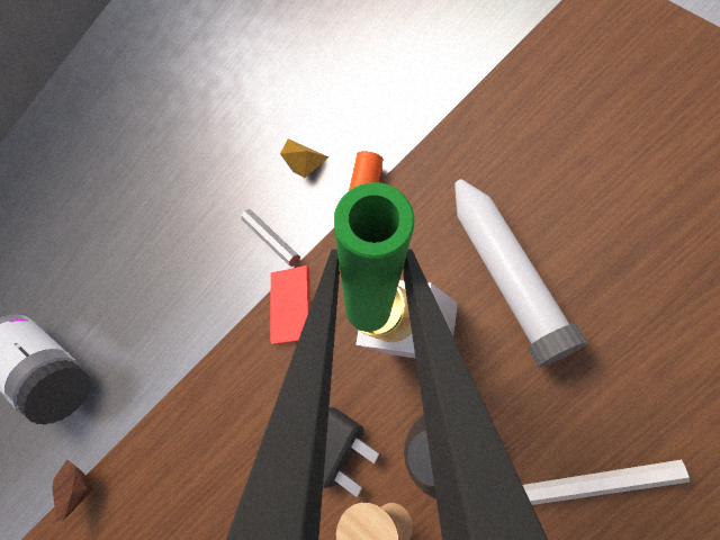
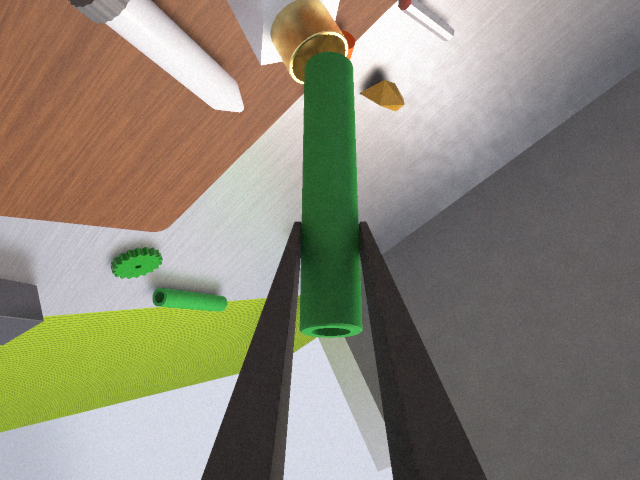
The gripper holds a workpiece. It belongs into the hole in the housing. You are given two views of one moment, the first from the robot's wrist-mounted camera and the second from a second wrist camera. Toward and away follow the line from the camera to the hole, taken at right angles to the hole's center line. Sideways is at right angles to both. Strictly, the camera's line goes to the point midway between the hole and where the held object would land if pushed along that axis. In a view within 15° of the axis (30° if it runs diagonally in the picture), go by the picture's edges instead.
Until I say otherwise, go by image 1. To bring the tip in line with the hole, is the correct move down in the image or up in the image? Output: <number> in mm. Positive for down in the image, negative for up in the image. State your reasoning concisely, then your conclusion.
Tip at [368, 309], hole at [376, 307]
Gap along the axis ≈ 10.2 mm
Pushed straight in, it lands at [376, 313]
Its miss has a component of 5.8 px down in the image
Scale that way ≈ 2.05 px/mm
Offset = 5.8 / 2.05 = 2.8 mm
=> -2.8
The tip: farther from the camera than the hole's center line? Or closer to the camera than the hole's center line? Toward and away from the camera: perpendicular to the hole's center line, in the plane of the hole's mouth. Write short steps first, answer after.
Image 1: tip at [368, 309], hole at [376, 307]
Image 2: tip at [328, 70], hole at [319, 59]
Let g be the gap along the axis, d the offset away from image 1's camera, and s the offset downward in image 1
s ≈ 2.8 mm
In image 1 it looks 3.0 mm out along the axis: 0.42 g + 0.91 d - 0.01 s = 3.0
In image 2 it looks 5.9 mm out along the axis: 0.76 g + 0.49 d - 0.43 s = 5.9
Solving: g = 10.3 mm, d = -1.4 mm
=> Closer
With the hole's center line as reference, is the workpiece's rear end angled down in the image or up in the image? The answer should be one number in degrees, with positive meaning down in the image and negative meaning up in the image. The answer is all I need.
-12
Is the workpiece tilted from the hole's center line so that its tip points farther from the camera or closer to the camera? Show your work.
Tip at [368, 309]
50 mm back along its center line: [370, 282]
If it were straight, that would be at [316, 287]
The difference has a component of 41.0 px closer to the camera
At about 2.29 px/mm, that's 41.0 / 2.29 = 17.9 mm
Its rear end leans asin(17.9 / 50) = 21° that way, so its tip points farther from the camera
=> Farther
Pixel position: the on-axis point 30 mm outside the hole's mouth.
[350, 294]
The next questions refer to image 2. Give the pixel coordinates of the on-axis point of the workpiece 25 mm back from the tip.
[329, 117]
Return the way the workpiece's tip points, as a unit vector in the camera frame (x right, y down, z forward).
[0.00, -0.92, 0.39]
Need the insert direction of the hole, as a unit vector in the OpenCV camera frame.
[-0.41, -0.83, 0.37]
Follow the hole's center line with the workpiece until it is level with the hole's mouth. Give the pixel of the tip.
[319, 54]
